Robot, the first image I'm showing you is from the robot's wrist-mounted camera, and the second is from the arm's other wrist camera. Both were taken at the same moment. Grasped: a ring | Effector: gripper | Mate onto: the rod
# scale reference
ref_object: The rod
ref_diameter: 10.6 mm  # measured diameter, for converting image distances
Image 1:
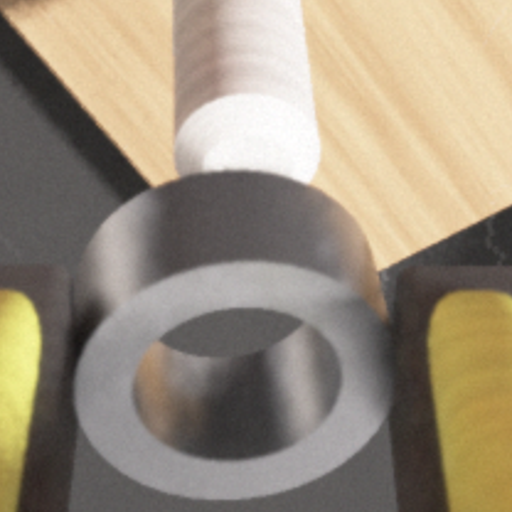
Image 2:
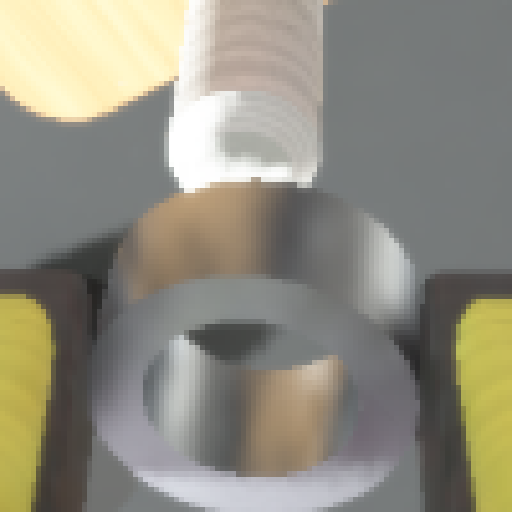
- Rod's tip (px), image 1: (247, 171)
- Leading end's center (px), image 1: (226, 285)
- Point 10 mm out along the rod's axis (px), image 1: (254, 266)
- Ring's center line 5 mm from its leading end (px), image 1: (232, 341)
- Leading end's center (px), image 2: (264, 297)
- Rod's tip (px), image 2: (243, 169)
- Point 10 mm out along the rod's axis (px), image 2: (235, 267)
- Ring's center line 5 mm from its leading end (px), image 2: (256, 354)
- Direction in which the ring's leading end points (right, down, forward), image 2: [0.08, -0.50, 0.86]
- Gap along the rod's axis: 12 mm
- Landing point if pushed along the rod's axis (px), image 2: (270, 175)
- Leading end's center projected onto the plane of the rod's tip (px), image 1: (220, 167)
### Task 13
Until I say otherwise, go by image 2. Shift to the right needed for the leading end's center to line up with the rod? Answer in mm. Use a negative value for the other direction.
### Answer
-2
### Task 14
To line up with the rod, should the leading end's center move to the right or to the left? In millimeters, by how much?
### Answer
2 mm left
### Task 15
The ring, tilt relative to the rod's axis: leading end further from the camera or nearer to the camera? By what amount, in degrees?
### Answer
0 degrees
